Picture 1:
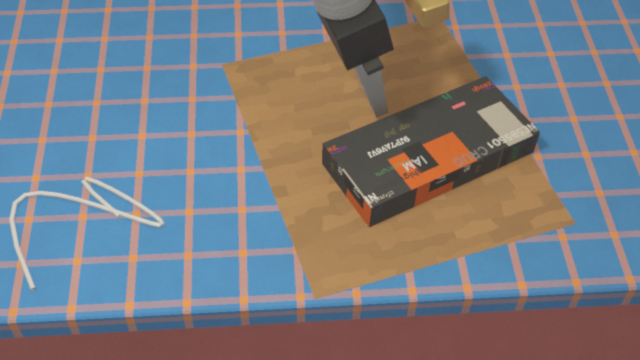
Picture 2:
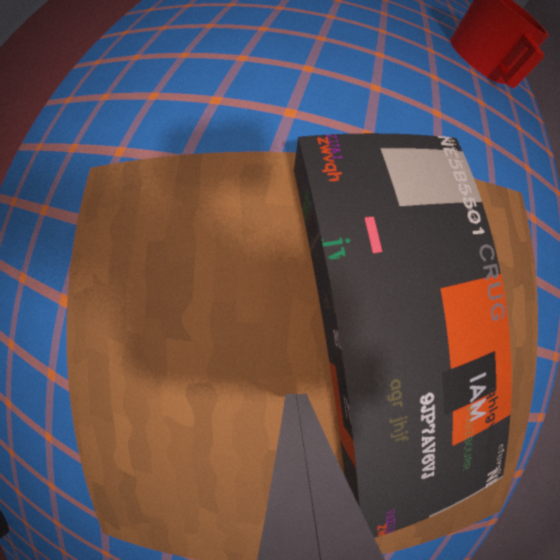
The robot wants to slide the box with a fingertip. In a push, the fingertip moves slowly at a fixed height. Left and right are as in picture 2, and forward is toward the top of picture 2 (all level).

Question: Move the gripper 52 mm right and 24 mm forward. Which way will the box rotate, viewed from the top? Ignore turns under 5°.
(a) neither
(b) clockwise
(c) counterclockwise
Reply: a

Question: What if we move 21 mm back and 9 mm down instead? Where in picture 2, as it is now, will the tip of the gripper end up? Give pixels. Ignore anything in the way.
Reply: [293, 436]

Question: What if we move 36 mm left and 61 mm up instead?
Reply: [166, 471]
